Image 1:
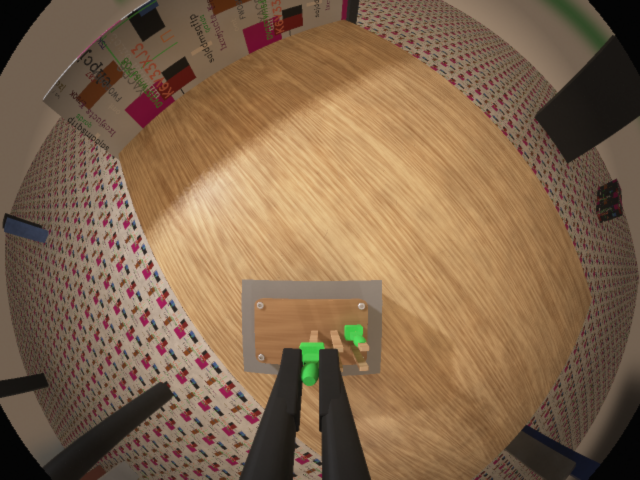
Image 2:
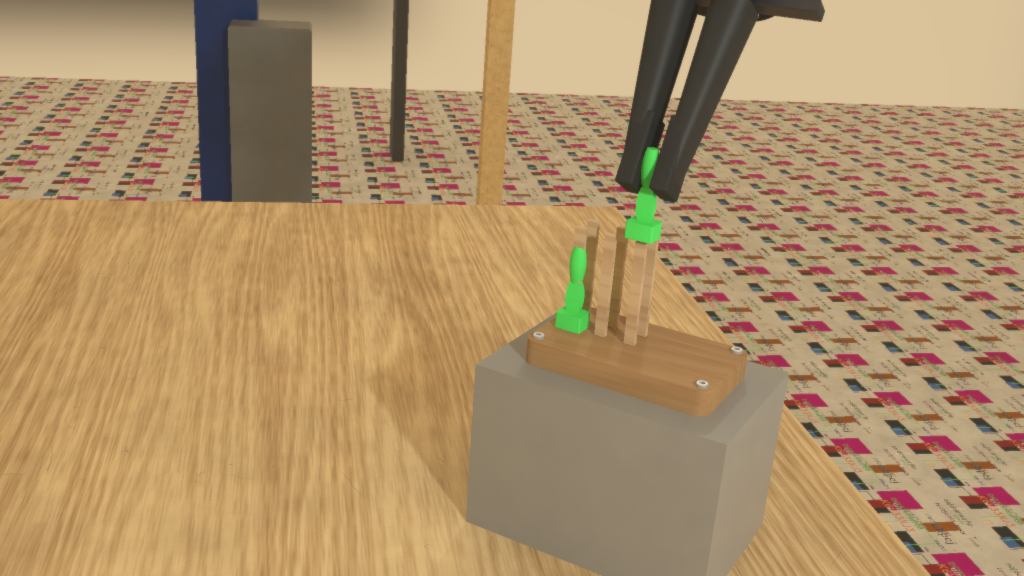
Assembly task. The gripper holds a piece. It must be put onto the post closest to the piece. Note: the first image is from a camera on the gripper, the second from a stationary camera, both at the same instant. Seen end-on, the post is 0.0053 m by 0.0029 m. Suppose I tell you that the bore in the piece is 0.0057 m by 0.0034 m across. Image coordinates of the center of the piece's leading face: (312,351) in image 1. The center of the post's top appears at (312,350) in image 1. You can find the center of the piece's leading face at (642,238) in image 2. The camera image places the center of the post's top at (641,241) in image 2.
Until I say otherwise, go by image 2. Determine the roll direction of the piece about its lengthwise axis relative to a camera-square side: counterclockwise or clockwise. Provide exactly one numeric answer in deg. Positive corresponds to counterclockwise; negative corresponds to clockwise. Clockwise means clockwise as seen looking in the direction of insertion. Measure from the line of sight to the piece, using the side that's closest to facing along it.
-22
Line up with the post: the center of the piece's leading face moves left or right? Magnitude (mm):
0.0 mm
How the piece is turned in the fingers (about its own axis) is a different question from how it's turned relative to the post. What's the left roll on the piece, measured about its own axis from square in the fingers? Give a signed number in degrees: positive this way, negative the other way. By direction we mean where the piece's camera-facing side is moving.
0
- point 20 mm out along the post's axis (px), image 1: (311,361)
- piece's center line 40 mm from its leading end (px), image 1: (309,379)
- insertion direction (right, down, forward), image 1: [0.00, 0.19, 0.98]
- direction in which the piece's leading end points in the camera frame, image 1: [0.00, 0.19, 0.98]
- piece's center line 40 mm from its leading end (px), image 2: (652,153)
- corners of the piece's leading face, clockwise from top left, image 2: (623,237), (633,232), (660,238), (650,244)
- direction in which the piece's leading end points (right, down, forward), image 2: [-0.07, 0.93, 0.37]
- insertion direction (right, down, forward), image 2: [-0.07, 0.93, 0.37]
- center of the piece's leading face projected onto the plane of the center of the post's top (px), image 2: (641,241)
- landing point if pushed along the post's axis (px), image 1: (312,350)
